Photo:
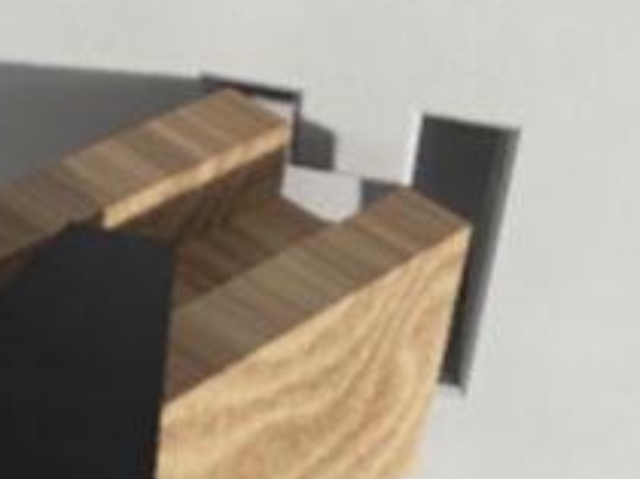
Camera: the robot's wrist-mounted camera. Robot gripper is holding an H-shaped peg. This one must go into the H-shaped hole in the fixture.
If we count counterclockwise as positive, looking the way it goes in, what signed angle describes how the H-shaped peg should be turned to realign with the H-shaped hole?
2°
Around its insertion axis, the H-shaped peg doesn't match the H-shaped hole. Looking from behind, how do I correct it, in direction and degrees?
Counter-clockwise by 2°
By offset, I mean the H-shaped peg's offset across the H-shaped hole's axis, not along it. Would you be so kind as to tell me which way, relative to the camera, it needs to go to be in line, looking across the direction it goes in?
Away from the camera
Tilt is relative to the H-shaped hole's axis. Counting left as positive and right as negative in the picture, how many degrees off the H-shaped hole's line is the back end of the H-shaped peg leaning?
33°
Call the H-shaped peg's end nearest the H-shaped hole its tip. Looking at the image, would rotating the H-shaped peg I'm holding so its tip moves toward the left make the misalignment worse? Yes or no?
No
